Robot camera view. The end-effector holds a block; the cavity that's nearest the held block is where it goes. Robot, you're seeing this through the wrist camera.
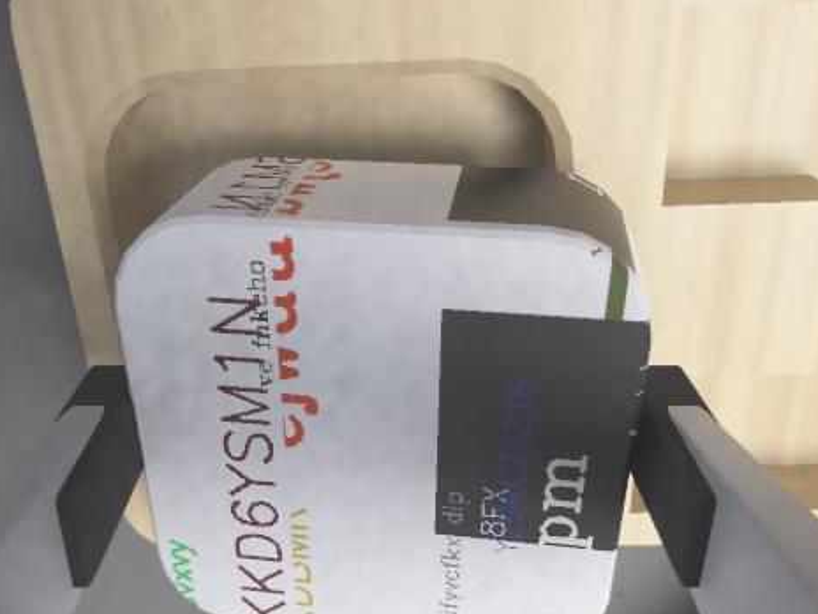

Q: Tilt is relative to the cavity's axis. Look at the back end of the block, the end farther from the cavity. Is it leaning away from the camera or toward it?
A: Away

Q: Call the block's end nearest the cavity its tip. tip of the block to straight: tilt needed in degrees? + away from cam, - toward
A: +3°

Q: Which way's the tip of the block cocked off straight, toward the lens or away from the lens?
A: Toward

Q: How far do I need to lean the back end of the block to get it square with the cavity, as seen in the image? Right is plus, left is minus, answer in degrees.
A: 7°

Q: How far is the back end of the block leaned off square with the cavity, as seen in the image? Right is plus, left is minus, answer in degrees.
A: -7°

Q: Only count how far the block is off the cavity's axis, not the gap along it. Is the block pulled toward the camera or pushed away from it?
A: pushed

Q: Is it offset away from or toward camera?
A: Away

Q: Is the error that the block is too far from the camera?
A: Yes

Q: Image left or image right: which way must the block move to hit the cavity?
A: Image left

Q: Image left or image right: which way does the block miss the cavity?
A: Image right

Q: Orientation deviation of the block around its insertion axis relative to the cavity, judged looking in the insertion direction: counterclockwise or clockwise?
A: clockwise
